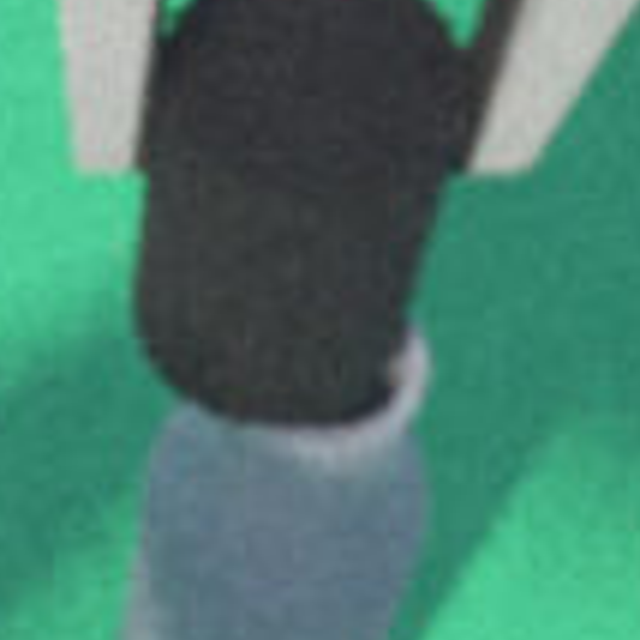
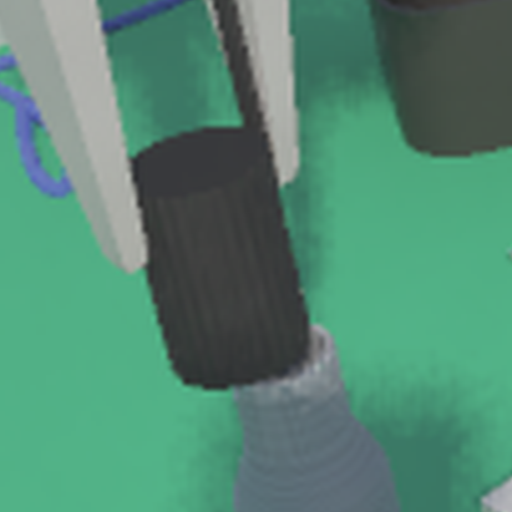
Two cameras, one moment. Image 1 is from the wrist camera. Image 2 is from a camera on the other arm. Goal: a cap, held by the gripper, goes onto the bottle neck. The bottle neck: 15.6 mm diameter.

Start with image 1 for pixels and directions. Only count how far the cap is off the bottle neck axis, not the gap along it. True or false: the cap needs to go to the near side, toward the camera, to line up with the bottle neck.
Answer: True
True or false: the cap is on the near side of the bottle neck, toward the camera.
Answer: False
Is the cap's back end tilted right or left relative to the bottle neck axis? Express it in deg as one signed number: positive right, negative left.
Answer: -0.3
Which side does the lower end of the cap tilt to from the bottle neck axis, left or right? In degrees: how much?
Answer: right, 0.3 deg
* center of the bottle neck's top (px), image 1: x=323, y=353
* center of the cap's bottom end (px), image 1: x=265, y=308
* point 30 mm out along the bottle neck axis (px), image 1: x=384, y=125
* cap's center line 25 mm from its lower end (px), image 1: x=305, y=116
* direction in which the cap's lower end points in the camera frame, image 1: [0.00, 0.51, 0.86]
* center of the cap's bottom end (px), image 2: x=241, y=347
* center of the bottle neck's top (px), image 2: x=280, y=352
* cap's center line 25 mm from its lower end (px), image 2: x=201, y=192
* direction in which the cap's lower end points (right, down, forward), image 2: [0.15, 0.91, 0.39]
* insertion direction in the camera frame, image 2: [0.15, 0.91, 0.38]
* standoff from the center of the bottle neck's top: 2.6 mm
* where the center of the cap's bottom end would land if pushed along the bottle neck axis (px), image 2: x=245, y=363
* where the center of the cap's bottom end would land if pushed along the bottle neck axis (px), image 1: x=261, y=326
